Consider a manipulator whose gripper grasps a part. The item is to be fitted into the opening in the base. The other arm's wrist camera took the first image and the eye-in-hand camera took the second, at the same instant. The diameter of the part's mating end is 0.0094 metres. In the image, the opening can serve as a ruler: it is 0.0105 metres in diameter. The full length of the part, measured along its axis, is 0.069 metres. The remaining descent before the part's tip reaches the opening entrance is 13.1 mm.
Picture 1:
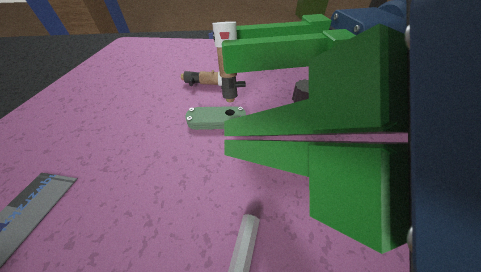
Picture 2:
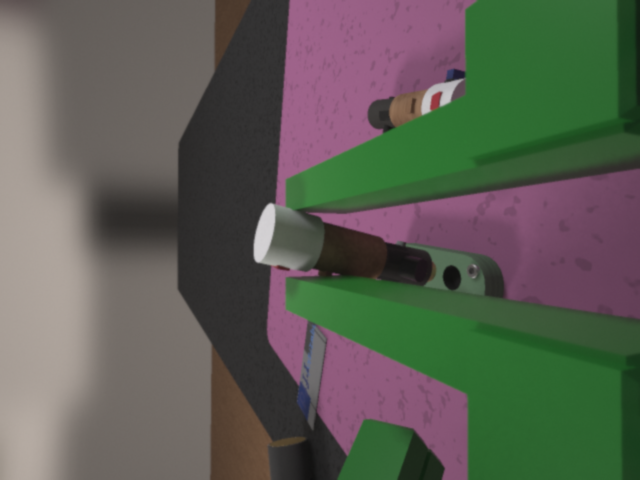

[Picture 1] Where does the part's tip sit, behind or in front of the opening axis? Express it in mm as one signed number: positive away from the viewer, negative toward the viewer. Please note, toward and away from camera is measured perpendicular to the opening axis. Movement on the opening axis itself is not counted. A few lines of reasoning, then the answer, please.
Picture 1: tip at (230, 100), opening at (229, 112)
Picture 2: tip at (429, 271), opening at (451, 277)
Let g be the gap along the axis, d the offset away from picture 1's camera, and s the offset to the right in picture 1
s ≈ 1.2 mm
In picture 1 it looks 12.1 mm out along the axis: 0.77 g + 0.64 d = 12.1
In picture 2 it looks -2.9 mm across the axis (down is positive): -0.98 d + 0.18 s = -2.9
Solving: g = 13.1 mm, d = 3.2 mm
Final answer: 3.2
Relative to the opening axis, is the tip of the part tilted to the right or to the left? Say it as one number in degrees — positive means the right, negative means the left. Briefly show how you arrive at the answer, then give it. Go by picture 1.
Tip at (230, 100)
50 mm back along its center line: (226, 48)
If it were straight, that would be at (227, 52)
The difference has a component of 1.4 px to the left
At about 1.16 px/mm, that's 1.4 / 1.16 = 1.2 mm
Its tail end leans asin(1.2 / 50) = 1° that way, so its tip points to the right
Final answer: 1
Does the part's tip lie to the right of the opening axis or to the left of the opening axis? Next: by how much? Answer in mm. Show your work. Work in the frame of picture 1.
Tip at (230, 100), opening at (229, 112)
Gap along the axis ≈ 13.1 mm
Pushed straight in, it lands at (231, 110)
Its miss has a component of 1.1 px to the right
Scale that way ≈ 0.92 px/mm
Offset = 1.1 / 0.92 = 1.2 mm
Final answer: right, 1.2 mm
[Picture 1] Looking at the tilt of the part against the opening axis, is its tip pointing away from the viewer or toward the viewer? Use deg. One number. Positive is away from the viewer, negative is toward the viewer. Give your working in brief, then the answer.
If it were straight, the part would be seen about 54° from end-on
It's seen about 66° from end-on
Its tail end leans 66 - 54 = 12° away from the viewer, so its tip points toward the viewer
Final answer: -12
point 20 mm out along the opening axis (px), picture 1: (229, 97)
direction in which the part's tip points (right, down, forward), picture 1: [0.04, 0.81, 0.58]
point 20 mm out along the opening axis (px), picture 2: (413, 279)
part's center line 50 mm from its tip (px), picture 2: (317, 245)
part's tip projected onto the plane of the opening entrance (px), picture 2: (454, 270)
